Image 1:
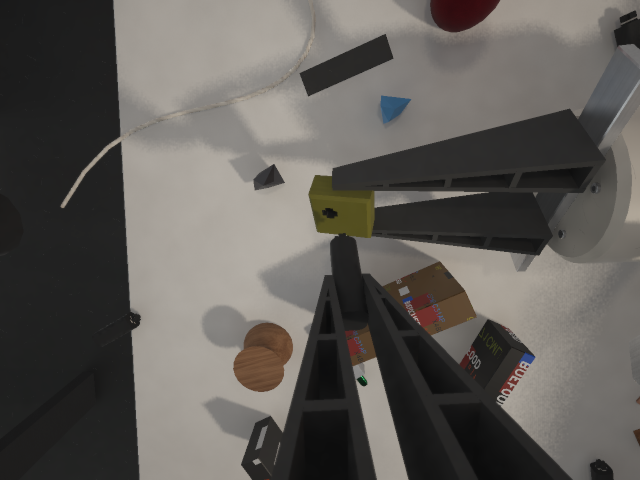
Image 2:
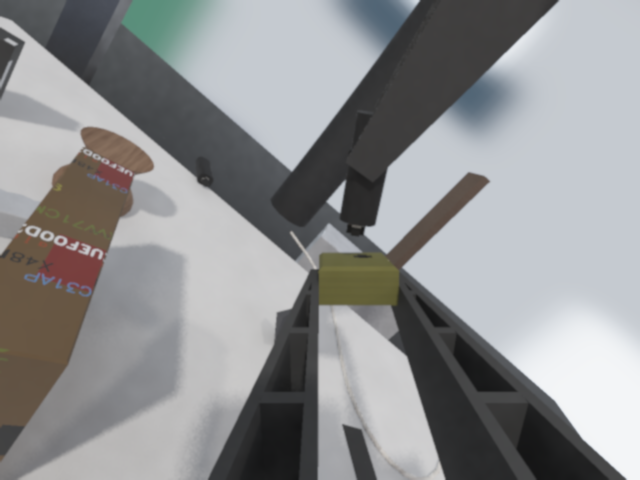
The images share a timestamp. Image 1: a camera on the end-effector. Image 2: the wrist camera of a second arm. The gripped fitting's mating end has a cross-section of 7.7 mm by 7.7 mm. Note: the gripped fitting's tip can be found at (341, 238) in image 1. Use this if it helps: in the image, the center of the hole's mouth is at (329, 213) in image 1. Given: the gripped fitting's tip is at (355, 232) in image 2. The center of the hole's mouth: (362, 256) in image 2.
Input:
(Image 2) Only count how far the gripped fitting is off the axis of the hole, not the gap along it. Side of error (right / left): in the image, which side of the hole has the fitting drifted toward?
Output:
Left
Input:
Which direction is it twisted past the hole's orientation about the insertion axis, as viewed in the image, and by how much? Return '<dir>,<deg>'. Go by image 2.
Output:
clockwise,6
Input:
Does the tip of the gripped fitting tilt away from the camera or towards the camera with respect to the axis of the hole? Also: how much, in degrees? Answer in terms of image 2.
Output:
16 degrees away
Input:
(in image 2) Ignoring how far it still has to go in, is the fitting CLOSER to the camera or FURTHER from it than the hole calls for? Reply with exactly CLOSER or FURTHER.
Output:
CLOSER
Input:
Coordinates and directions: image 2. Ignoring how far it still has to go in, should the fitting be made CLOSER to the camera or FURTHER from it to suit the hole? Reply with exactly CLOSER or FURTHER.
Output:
FURTHER
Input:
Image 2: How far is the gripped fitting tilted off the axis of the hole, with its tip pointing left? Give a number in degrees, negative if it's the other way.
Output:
9
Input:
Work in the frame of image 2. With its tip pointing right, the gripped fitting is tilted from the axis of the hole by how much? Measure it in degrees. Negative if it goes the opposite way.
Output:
-9
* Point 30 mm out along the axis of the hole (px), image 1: (316, 260)
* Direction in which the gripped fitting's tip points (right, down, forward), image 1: [-0.04, -0.71, 0.70]
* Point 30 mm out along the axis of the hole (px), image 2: (363, 190)
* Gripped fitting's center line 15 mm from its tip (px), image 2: (361, 200)
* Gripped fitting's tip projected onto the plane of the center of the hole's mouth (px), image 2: (354, 260)
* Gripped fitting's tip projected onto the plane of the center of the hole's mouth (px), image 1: (346, 220)
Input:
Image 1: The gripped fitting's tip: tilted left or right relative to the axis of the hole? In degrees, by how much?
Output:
15 degrees left
